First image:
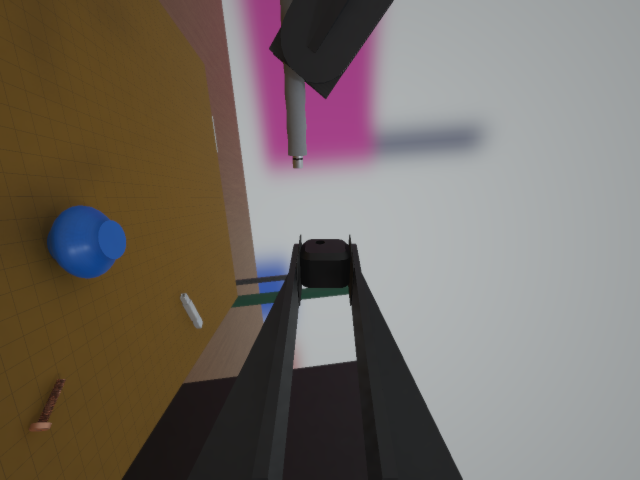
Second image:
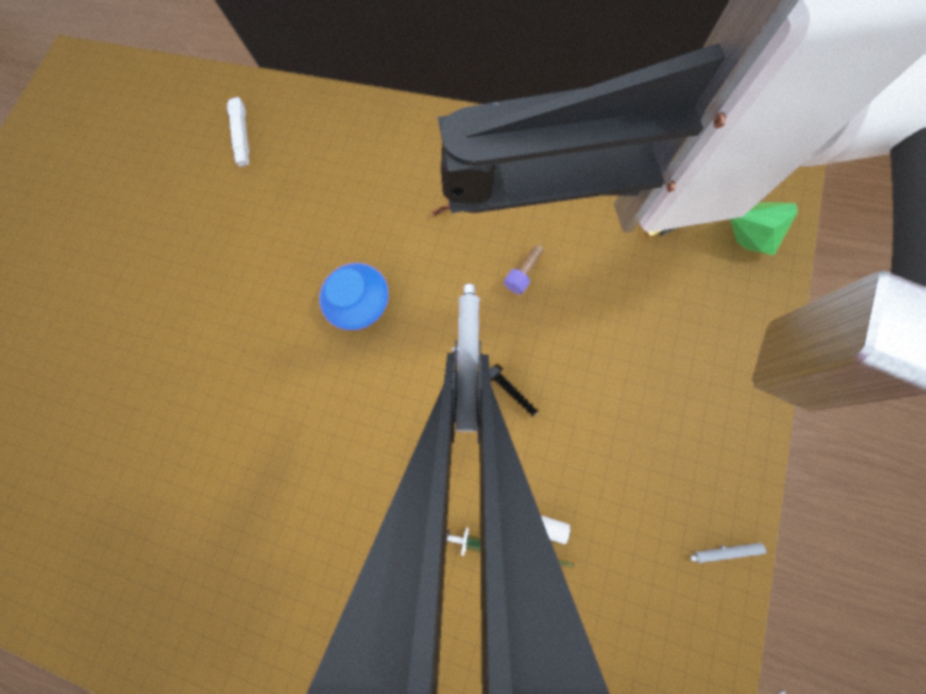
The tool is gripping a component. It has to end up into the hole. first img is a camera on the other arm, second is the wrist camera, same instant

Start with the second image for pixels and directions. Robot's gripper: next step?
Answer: Move the component 5.7 mm left and 8.4 mm towards the camera. Then slide it straight in.
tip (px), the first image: (298, 167)
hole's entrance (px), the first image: (320, 242)
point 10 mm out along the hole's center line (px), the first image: (319, 222)
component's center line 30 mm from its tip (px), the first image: (294, 82)
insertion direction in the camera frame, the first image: [0.00, 0.91, 0.42]
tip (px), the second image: (469, 286)
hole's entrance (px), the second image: (457, 191)
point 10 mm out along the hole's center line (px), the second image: (456, 213)
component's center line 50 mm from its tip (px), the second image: (466, 419)
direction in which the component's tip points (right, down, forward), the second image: [0.02, -0.96, 0.28]
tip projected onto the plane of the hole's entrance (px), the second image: (471, 205)
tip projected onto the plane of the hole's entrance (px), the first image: (301, 247)
